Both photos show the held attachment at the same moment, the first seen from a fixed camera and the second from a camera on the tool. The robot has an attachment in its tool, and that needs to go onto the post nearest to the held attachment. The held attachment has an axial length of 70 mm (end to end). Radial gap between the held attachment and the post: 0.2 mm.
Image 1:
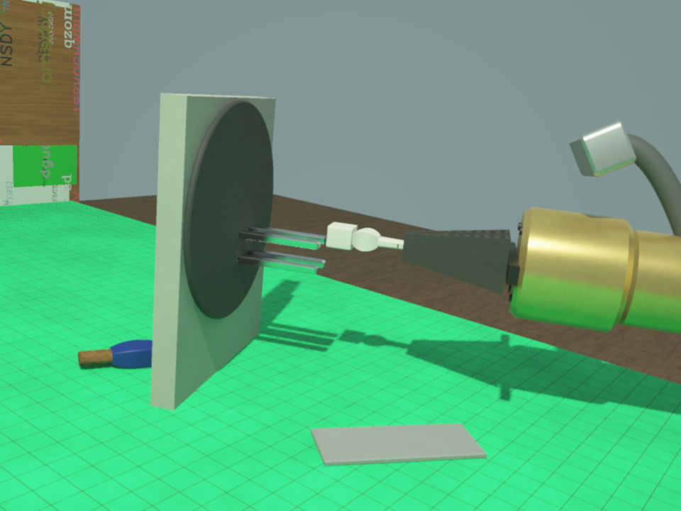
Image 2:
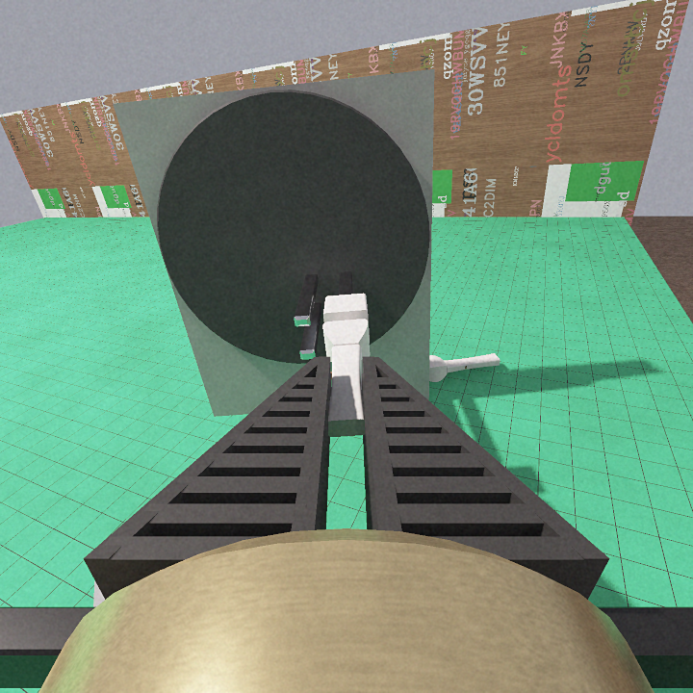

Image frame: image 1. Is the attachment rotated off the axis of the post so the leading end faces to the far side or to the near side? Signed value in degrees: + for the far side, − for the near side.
+0.2
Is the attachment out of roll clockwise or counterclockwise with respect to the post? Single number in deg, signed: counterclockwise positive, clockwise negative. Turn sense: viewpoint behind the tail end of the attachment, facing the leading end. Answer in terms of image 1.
0.0
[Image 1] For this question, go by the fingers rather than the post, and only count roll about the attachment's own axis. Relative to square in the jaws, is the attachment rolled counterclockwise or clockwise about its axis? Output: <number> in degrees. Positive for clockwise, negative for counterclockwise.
-5.1
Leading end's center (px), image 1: (330, 234)
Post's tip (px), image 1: (326, 240)
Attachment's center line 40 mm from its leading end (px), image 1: (389, 242)
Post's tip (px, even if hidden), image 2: (345, 318)
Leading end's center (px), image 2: (347, 310)
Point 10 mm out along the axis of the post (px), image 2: (345, 329)
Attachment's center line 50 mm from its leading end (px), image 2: (346, 381)
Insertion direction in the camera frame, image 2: [0.00, -0.49, 0.87]
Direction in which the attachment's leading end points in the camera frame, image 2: [0.00, -0.49, 0.87]
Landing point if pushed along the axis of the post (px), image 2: (347, 309)
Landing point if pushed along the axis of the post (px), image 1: (327, 234)
